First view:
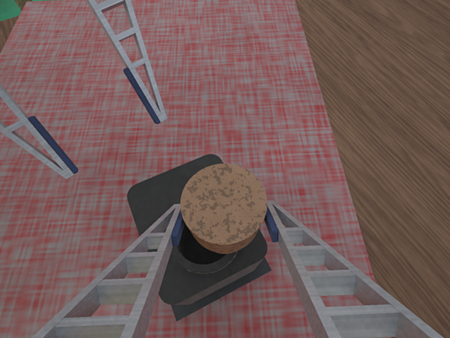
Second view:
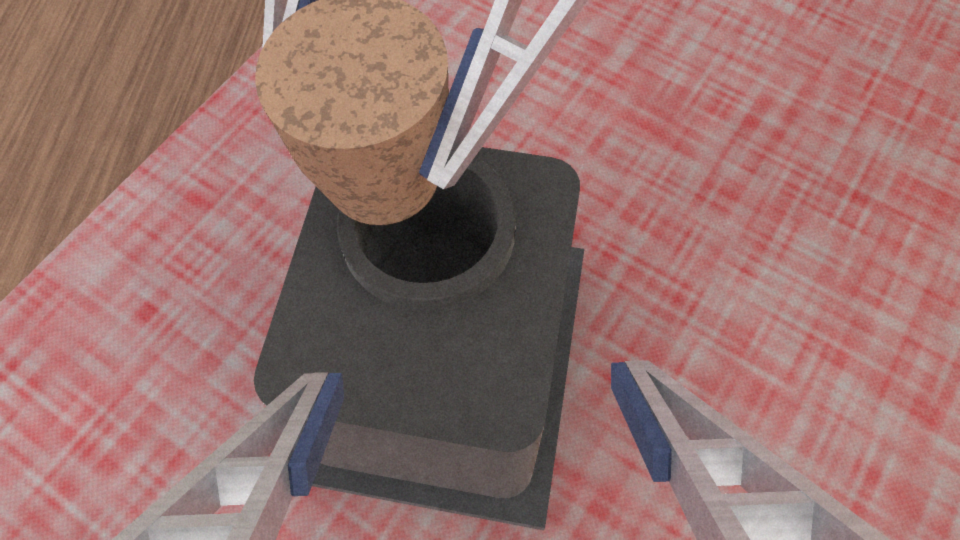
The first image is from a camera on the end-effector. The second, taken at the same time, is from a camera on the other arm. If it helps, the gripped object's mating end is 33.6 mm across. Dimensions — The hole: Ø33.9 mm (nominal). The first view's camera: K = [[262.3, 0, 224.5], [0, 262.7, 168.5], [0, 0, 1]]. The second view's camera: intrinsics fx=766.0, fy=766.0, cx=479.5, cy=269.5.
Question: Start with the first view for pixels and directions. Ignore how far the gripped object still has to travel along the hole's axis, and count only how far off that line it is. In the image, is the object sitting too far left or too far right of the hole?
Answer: Right

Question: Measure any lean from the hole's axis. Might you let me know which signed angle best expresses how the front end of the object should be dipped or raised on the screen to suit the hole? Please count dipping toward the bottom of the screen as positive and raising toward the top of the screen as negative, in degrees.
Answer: -3°
